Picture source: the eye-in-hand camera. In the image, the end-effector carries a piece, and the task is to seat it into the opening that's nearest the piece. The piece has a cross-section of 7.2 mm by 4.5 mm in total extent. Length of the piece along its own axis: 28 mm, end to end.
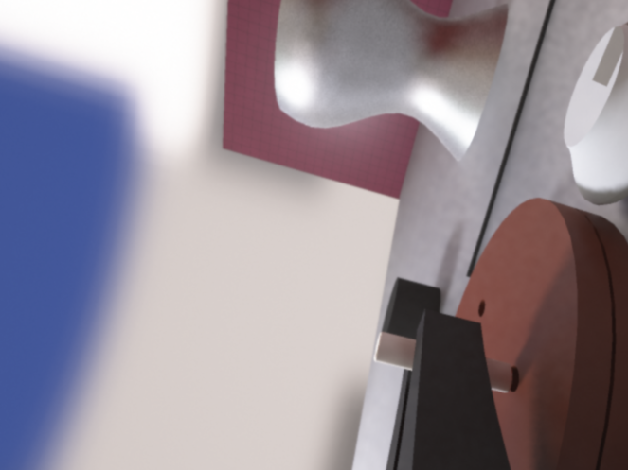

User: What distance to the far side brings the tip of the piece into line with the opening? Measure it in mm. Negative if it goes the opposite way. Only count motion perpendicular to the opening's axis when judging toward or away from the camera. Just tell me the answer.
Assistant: 0.1
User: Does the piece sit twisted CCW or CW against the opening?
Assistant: It sits twisted 21° CW.
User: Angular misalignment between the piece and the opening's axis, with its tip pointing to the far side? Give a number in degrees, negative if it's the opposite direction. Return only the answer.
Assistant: 0
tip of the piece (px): [508, 378]
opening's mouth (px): [513, 378]
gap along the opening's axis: 1.1 mm
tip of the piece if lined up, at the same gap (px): [508, 377]
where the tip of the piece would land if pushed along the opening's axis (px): [513, 379]
